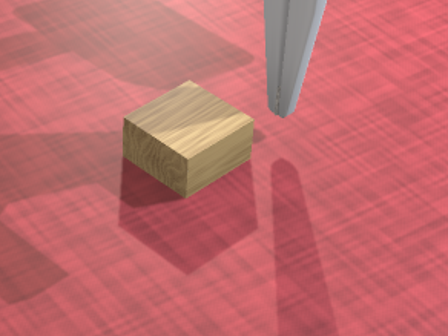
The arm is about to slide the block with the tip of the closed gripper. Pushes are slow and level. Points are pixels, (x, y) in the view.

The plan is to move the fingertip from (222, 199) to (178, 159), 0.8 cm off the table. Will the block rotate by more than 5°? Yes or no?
Yes
